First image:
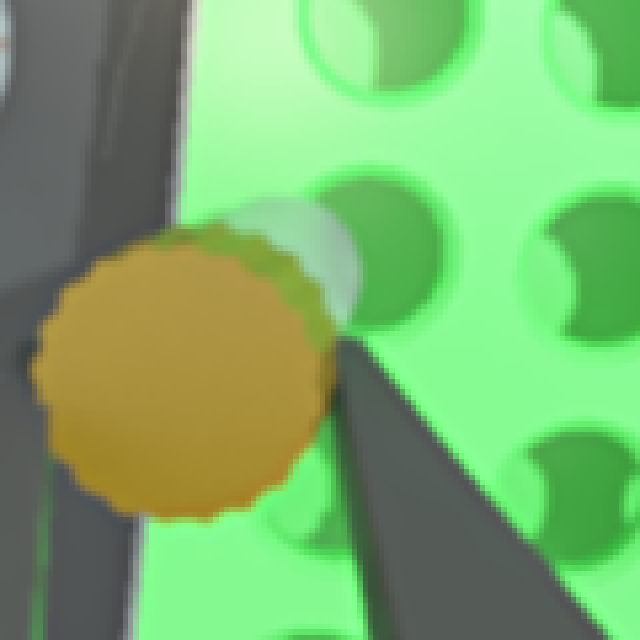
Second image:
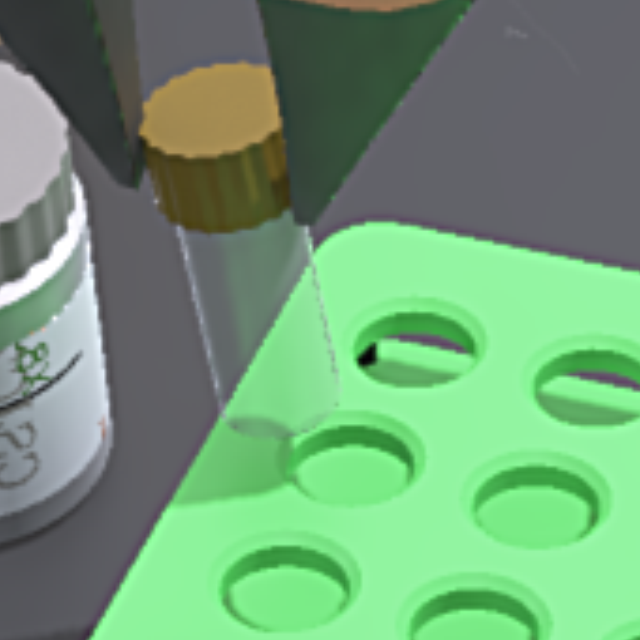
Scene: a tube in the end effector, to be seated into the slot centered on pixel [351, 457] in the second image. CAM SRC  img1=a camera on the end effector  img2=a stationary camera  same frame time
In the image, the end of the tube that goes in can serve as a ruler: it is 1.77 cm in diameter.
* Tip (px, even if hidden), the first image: (279, 273)
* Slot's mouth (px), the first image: (367, 258)
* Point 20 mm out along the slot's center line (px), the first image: (379, 288)
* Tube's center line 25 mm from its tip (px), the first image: (238, 318)
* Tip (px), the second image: (282, 404)
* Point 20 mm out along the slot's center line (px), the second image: (349, 350)
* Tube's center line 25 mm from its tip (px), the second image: (251, 266)
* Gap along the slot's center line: 8.4 mm
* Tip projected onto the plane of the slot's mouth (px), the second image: (283, 448)
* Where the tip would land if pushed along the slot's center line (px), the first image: (278, 261)

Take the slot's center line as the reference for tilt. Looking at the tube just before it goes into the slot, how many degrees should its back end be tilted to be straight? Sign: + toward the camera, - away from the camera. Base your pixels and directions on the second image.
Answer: +2°

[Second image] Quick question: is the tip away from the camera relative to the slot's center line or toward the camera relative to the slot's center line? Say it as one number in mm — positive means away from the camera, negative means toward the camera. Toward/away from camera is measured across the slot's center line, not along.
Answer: 2.3

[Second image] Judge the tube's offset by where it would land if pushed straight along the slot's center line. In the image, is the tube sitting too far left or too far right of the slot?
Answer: Left

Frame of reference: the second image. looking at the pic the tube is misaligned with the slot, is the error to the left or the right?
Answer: to the left

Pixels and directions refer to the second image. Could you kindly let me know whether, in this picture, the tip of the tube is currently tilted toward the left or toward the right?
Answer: The tip is tilted toward the right.

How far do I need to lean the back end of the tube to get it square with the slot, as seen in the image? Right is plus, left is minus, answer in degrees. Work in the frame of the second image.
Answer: 9°

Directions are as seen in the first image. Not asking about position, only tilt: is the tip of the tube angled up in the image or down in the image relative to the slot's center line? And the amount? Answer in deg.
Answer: 1 deg up

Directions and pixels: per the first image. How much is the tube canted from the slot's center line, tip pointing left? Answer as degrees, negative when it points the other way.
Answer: -9

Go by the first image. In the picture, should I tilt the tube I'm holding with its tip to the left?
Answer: Yes
